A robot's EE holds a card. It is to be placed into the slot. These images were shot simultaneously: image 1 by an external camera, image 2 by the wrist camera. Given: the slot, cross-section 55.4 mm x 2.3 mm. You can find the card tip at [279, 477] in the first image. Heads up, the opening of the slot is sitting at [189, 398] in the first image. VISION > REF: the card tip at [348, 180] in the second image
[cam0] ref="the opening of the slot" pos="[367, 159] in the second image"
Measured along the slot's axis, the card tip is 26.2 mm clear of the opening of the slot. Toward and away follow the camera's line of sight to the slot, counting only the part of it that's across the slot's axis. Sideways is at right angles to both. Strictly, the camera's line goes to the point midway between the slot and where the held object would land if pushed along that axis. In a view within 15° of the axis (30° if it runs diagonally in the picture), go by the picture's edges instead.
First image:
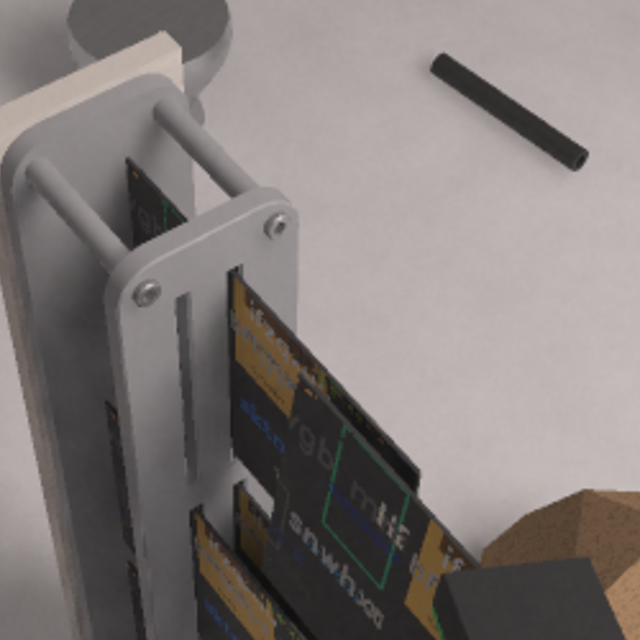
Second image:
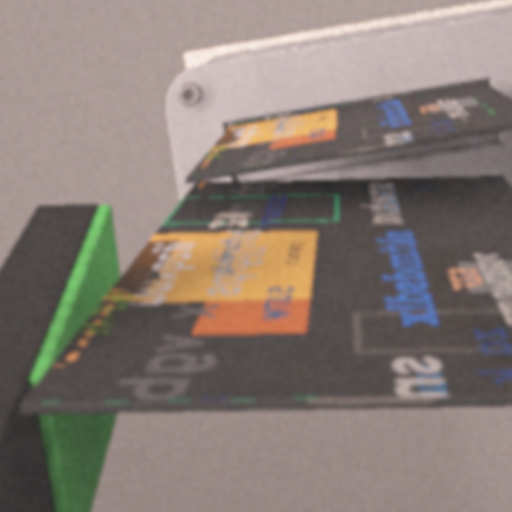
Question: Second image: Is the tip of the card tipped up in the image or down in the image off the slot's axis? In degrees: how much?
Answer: 0°
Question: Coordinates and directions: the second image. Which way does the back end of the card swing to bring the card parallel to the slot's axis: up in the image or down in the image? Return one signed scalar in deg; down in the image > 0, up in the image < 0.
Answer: 0
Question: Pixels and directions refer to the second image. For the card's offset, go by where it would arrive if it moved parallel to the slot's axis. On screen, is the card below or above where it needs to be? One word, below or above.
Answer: above
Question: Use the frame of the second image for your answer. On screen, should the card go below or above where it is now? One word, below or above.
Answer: below
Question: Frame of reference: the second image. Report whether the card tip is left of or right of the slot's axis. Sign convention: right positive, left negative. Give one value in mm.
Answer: -4
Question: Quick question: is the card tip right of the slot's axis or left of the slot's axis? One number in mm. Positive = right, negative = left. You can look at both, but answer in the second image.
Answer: -4
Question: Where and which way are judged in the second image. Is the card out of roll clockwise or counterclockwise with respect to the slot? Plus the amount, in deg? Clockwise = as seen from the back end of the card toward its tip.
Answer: clockwise, 8°
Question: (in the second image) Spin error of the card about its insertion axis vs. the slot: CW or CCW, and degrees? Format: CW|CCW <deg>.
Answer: CW 8
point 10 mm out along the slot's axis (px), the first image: [219, 433]
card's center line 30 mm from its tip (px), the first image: [383, 597]
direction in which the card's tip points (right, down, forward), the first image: [-0.58, -0.69, 0.44]
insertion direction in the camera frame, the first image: [-0.58, -0.69, 0.44]
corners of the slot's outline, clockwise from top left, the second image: [234, 176], [498, 131], [501, 143], [236, 187]
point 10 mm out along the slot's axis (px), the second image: [368, 169]
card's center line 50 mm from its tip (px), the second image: [351, 267]
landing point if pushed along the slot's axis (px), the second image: [347, 154]
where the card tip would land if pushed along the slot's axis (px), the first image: [196, 380]
